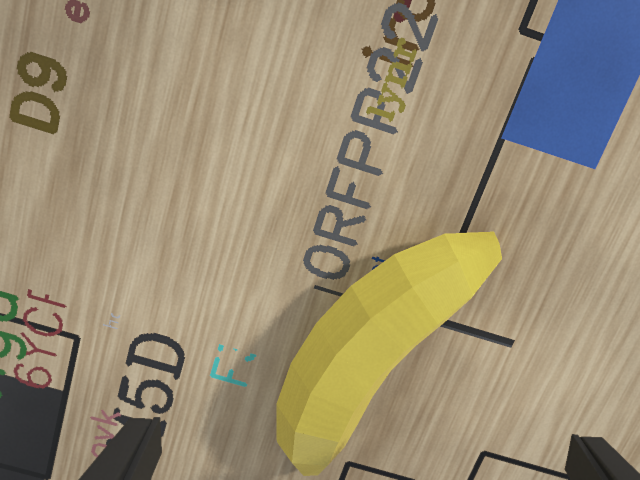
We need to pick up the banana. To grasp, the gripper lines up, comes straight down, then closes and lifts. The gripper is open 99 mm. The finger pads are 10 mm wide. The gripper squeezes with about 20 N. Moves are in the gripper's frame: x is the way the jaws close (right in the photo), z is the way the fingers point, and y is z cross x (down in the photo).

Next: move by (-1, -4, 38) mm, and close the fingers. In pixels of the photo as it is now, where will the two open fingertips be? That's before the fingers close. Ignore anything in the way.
(193, 345) and (516, 359)

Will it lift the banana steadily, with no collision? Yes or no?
No

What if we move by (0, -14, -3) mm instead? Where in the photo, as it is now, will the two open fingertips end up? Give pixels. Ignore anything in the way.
(153, 392) and (582, 410)

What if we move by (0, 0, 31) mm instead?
(190, 369) and (525, 383)
